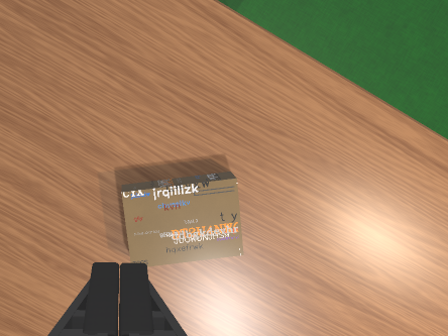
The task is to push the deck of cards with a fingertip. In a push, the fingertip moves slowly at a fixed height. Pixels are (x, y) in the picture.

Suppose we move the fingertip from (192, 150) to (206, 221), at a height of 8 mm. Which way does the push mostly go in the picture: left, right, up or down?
down

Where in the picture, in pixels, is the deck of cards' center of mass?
(181, 219)

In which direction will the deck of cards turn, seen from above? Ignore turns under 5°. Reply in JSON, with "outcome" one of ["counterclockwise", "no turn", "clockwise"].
{"outcome": "clockwise"}
